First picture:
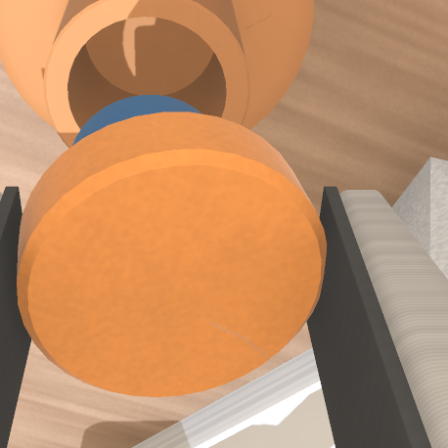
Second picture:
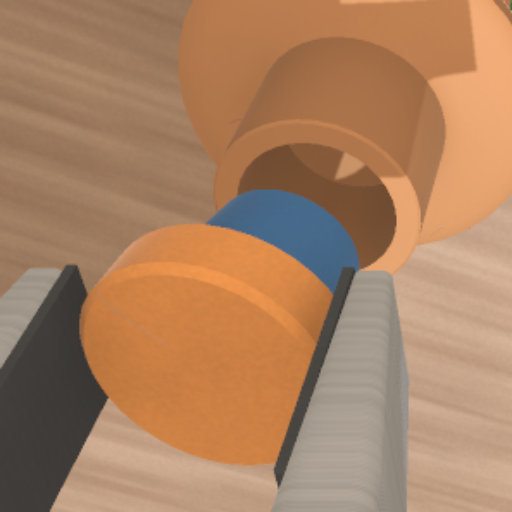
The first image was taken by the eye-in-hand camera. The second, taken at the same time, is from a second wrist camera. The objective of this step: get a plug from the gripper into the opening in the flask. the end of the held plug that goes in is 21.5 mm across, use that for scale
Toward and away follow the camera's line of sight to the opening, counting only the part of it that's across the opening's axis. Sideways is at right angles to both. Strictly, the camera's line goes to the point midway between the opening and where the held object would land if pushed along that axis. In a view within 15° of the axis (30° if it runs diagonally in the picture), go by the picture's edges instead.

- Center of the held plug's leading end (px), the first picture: (146, 165)
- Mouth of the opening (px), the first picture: (147, 95)
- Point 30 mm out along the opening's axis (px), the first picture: (140, 217)
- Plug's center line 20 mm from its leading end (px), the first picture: (170, 264)
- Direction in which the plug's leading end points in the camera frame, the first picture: [-0.15, -0.56, 0.82]
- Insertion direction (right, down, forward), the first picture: [0.00, -0.56, 0.83]
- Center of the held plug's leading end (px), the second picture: (287, 252)
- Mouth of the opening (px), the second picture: (317, 211)
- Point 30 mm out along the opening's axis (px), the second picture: (262, 349)
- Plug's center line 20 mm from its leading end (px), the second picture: (221, 350)
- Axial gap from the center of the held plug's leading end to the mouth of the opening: 14.1 mm
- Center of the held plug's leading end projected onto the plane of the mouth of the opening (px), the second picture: (312, 192)
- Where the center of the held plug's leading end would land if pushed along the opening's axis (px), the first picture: (148, 115)

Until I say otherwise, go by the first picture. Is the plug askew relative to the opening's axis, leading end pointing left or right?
Left

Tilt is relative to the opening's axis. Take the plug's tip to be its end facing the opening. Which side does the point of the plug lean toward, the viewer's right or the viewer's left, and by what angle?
The viewer's left, 8.5°

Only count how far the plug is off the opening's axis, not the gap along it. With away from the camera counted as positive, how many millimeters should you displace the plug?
-3.0 mm

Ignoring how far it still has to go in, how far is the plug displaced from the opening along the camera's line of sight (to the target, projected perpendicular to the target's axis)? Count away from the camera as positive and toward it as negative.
+3.0 mm

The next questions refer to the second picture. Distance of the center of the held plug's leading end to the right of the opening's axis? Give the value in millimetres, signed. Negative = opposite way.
-1.5

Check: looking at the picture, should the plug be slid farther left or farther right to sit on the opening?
Farther right
